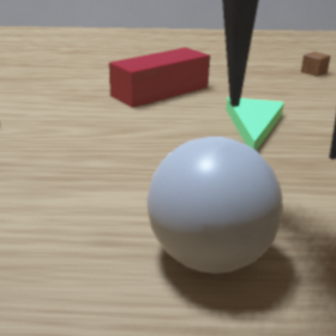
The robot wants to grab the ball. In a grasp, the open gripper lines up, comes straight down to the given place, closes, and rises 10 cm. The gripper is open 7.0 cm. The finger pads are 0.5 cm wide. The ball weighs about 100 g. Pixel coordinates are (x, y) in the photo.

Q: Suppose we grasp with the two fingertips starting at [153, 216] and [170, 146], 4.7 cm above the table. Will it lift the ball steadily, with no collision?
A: No.
